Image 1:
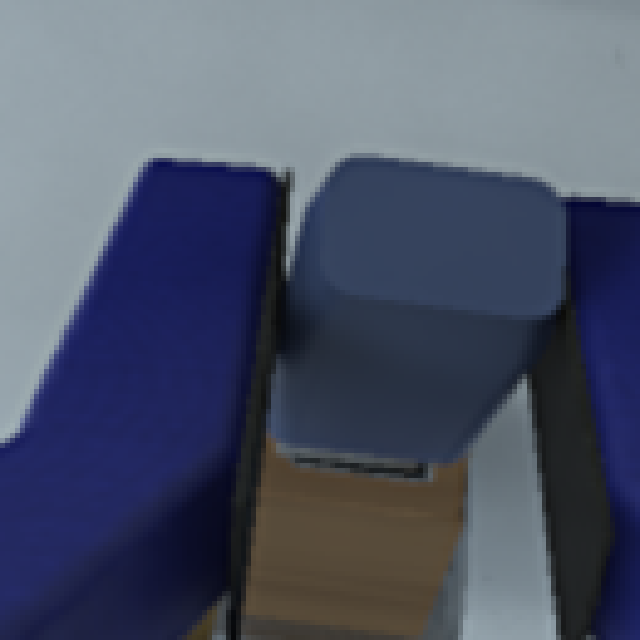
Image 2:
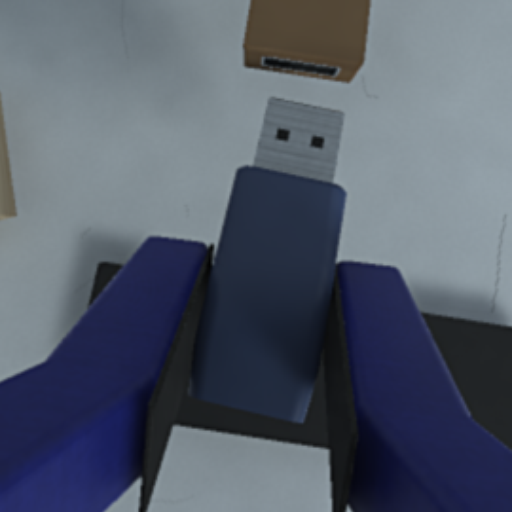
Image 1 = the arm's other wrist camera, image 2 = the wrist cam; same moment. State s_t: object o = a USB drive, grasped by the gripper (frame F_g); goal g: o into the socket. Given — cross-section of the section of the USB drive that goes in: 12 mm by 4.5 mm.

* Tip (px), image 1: [348, 437]
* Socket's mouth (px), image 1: [363, 446]
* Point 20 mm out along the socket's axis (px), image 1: [387, 335]
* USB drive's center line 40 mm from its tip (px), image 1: [441, 243]
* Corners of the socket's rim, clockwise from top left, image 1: [300, 414], [432, 432], [428, 479], [293, 461]
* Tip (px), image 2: [305, 109]
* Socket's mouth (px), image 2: [300, 66]
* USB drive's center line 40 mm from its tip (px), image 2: [248, 394]
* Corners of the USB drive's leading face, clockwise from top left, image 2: [269, 96], [345, 111], [341, 122], [268, 106]
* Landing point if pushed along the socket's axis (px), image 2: [312, 62]
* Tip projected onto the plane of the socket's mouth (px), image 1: [341, 476]

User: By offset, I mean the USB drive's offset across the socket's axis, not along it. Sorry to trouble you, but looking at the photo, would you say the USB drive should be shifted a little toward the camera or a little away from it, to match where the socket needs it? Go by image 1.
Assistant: away

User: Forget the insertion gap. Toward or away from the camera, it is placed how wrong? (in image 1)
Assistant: Too much toward the camera

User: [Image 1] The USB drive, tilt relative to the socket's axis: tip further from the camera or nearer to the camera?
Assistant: Further

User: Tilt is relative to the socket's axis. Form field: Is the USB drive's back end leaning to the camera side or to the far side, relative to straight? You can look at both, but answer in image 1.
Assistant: The back end leans 9° to the camera side.

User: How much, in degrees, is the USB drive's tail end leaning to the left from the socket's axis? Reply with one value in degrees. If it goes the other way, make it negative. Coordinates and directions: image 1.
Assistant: -5

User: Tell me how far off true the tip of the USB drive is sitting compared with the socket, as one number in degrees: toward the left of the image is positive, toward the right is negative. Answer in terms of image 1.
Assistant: 5°

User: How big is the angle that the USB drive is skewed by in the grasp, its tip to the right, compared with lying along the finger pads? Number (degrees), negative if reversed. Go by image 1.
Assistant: -5

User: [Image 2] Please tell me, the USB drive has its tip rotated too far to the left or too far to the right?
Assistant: Too far to the right.
